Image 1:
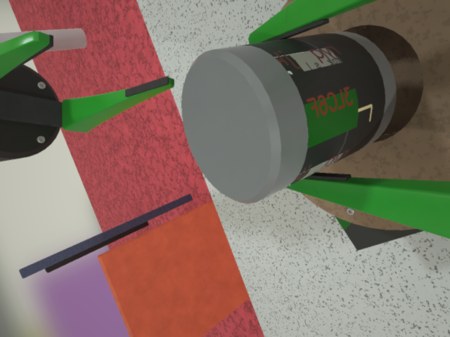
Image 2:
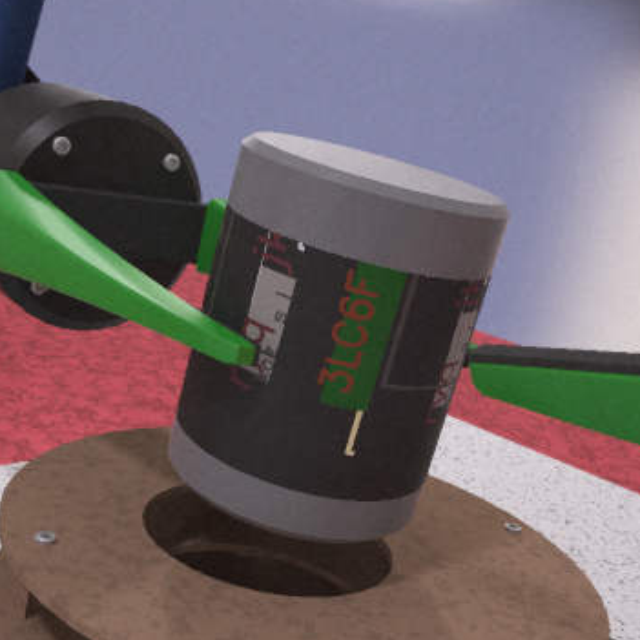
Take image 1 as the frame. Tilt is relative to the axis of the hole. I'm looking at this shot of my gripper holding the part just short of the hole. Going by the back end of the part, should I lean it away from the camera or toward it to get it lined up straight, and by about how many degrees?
Toward the camera, 5°
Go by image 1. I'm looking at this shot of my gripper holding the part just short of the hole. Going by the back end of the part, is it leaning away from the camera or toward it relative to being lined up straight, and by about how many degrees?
Away from the camera, 5°
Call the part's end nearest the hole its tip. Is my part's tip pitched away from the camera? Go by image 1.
No.
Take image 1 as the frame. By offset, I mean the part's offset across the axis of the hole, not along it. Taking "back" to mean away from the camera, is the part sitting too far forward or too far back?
too far back
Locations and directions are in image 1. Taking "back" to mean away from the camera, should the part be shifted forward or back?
forward
